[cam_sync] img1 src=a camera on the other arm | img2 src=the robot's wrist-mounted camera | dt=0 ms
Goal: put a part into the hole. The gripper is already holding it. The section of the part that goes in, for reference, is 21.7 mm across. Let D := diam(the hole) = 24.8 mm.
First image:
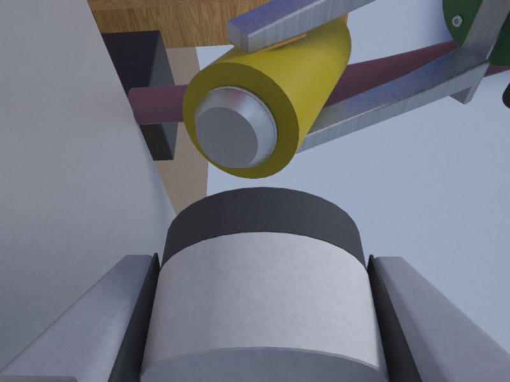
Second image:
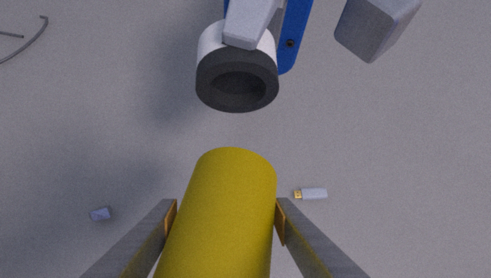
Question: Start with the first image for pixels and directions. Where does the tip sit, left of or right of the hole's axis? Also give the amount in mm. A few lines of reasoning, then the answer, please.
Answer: Tip at (226, 139), hole at (262, 249)
Gap along the axis ≈ 30.7 mm
Pushed straight in, it lands at (216, 248)
Its miss has a component of 46.1 px left
Scale that way ≈ 5.32 px/mm
Offset = 46.1 / 5.32 = 8.7 mm
Answer: left, 8.7 mm
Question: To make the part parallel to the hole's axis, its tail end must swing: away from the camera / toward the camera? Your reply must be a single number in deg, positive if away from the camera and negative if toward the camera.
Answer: -10
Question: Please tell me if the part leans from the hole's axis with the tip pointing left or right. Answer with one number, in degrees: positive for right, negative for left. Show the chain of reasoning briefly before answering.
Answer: Tip at (226, 139)
50 mm back along its center line: (289, 69)
If it were straight, that would be at (235, 36)
The difference has a component of 55.7 px right
At about 3.02 px/mm, that's 55.7 / 3.02 = 18.4 mm
Its tail end leans asin(18.4 / 50) = 22° that way, so its tip points left
Answer: -22
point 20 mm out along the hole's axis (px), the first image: (262, 172)
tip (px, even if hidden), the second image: (238, 164)
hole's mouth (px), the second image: (237, 90)
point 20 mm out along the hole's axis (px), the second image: (238, 131)
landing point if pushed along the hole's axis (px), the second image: (237, 102)
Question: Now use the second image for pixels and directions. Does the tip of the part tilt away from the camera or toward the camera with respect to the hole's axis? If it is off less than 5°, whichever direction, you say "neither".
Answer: away
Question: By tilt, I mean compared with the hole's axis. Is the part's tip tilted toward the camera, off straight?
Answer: No.
